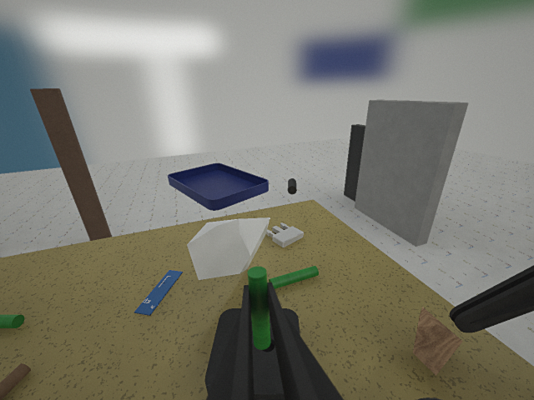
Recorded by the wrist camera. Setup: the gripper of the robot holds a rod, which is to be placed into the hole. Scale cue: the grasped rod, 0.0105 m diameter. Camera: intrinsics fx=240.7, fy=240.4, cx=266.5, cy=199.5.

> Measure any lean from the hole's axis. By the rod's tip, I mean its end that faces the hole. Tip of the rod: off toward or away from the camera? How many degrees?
Toward, 5°
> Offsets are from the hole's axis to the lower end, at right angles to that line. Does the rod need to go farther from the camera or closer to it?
Farther from the camera, by 12.9 mm.
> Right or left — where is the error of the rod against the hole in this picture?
Left
